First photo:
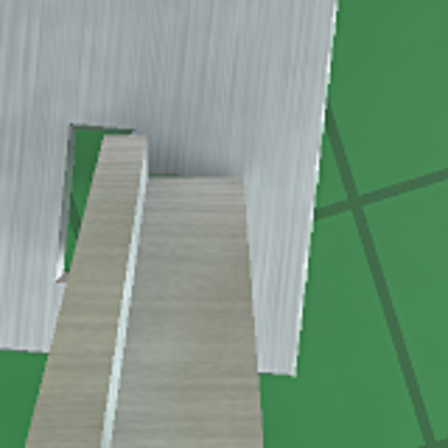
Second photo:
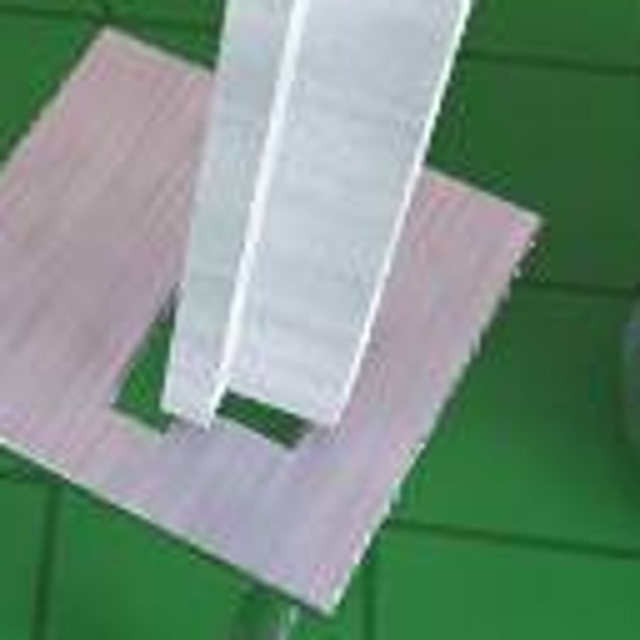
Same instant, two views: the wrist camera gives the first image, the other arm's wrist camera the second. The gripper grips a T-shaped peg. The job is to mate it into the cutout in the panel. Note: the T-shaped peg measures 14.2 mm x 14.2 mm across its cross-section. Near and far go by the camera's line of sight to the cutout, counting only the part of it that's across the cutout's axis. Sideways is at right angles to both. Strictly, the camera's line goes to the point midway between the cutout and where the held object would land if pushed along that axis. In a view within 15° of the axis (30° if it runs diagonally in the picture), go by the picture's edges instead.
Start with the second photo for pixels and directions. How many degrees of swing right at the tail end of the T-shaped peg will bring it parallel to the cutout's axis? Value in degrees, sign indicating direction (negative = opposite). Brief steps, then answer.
Tip at [265, 378]
30 mm back along its center line: [318, 157]
If it were straight, that would be at [333, 163]
The difference has a component of 15.3 px left
At about 13.57 px/mm, that's 15.3 / 13.57 = 1.1 mm
Its tail end leans asin(1.1 / 30) = 2° that way, so its tip points right
Answer: 2
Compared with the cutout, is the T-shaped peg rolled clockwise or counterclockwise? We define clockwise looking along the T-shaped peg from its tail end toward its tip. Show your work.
Across its tip, its midline runs from [189, 350] to [343, 406]
Matched to the cutout, that would run from [192, 344] to [340, 412]
So it's rolled about 5° counterclockwise
Answer: counterclockwise
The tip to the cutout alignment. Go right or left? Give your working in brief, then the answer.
Tip at [265, 378], cutout at [228, 376]
Gap along the axis ≈ 0.4 mm
Pushed straight in, it lands at [264, 380]
Its miss has a component of 36.5 px right
Scale that way ≈ 11.54 px/mm
Offset = 36.5 / 11.54 = 3.2 mm
Answer: left
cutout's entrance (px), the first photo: [143, 210]
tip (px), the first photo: [173, 202]
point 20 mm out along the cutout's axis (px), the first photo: [144, 270]
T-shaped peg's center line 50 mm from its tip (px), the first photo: [160, 381]
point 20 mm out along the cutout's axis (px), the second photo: [266, 240]
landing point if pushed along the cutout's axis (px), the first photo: [173, 201]
